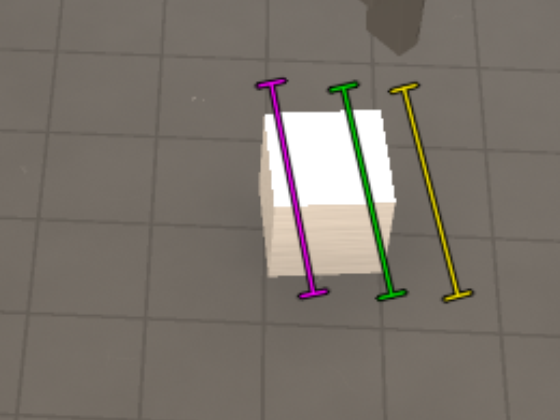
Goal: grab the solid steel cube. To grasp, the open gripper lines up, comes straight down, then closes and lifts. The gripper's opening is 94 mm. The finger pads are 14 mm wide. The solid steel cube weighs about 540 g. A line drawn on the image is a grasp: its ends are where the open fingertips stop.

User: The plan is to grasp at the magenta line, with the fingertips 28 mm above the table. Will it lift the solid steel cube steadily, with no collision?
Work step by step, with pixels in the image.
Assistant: Open fingertips: (271, 83) and (313, 293)
Way in: clear.
The fingers overlap it by 13 mm from their tips.
Width at the pads: 41 mm
Once gripped, the pads press on it head-on.
Weight: about 540 g
Center of mass: (324, 193), 13 mm horizontally from the middle of where it's gripped
The pads can hold that.
Answer: Yes.
